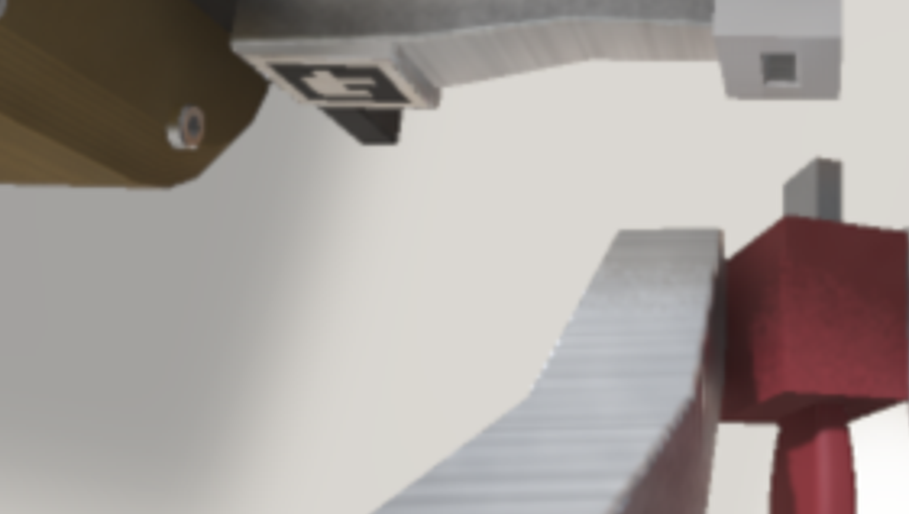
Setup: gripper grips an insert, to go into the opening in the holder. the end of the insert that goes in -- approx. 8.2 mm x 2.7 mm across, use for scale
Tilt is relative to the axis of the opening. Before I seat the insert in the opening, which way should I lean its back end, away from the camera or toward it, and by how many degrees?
Away from the camera, by 5 degrees.

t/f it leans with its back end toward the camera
true

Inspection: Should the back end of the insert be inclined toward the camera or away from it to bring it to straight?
The back end should be inclined 5° away from the camera.

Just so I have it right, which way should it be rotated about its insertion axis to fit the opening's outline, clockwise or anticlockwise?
Anticlockwise

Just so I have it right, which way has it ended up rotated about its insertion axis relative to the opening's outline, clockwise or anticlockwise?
Clockwise

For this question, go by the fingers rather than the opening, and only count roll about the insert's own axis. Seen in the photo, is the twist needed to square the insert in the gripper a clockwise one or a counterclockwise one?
It's a counterclockwise twist.

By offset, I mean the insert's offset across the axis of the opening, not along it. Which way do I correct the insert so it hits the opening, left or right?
left
